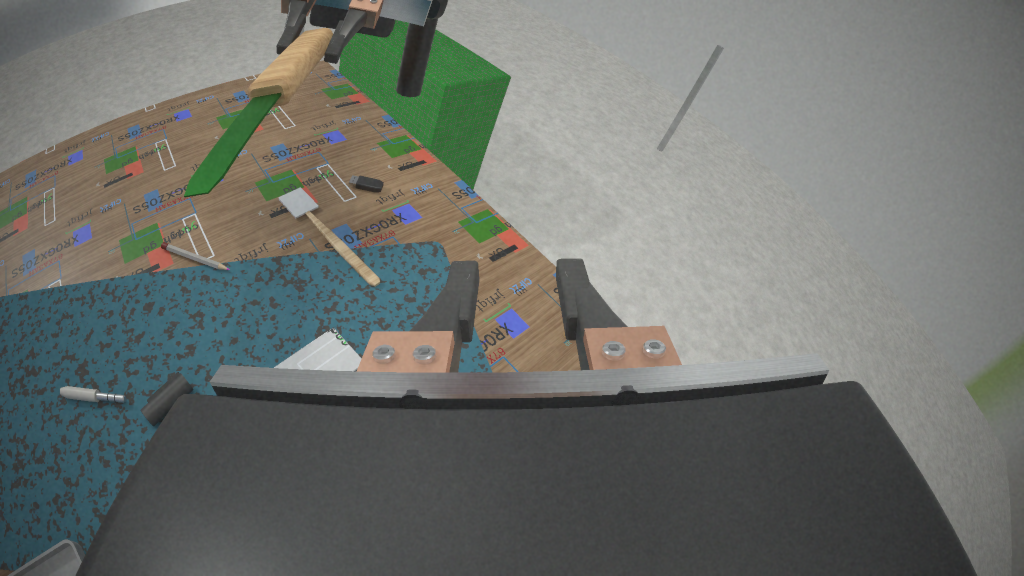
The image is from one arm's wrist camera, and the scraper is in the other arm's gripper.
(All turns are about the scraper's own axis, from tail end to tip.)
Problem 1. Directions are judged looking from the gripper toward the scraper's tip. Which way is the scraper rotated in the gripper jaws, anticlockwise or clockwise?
Clockwise

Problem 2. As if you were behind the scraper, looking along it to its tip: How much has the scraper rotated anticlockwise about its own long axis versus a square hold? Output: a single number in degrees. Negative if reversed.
-18.8
